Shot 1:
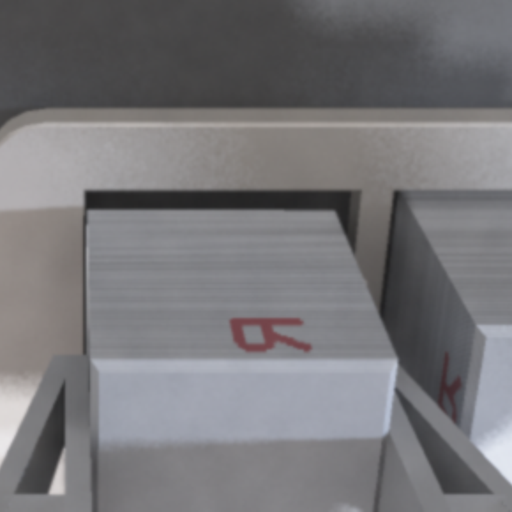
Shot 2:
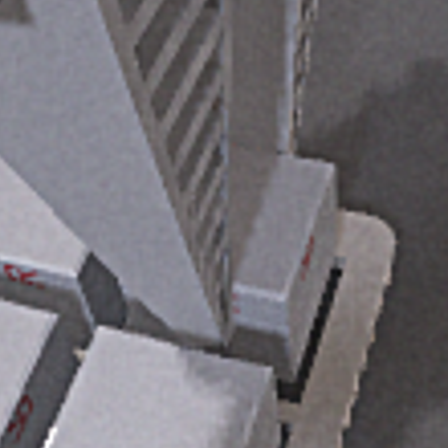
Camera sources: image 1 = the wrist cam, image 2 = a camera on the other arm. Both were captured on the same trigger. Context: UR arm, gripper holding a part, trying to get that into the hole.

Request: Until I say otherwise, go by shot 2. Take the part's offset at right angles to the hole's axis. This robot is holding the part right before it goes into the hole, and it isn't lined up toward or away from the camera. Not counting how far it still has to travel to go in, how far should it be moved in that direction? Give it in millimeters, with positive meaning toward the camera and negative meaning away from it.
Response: +1.6 mm

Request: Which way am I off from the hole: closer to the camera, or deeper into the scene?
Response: Deeper into the scene.

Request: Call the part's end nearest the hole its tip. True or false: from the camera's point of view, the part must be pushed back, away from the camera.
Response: False
